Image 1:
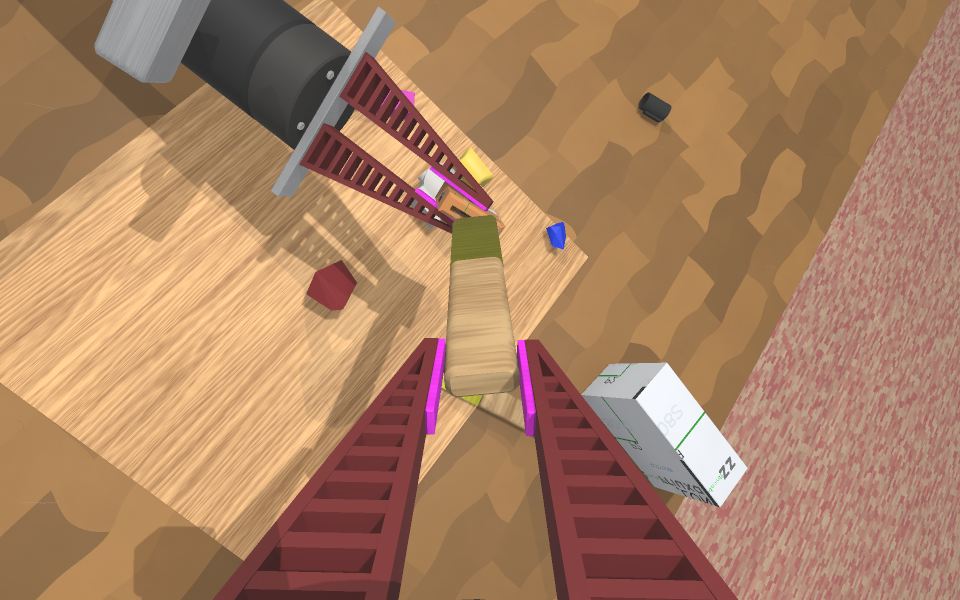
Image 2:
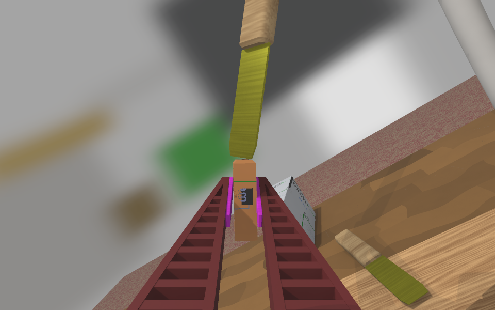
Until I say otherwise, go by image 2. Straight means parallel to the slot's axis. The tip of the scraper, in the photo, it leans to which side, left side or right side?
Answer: left

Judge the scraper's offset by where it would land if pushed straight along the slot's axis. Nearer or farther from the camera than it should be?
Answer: farther

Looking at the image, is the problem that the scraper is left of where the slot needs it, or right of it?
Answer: It's left of it.

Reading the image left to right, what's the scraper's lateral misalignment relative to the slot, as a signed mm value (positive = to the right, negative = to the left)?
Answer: -2 mm
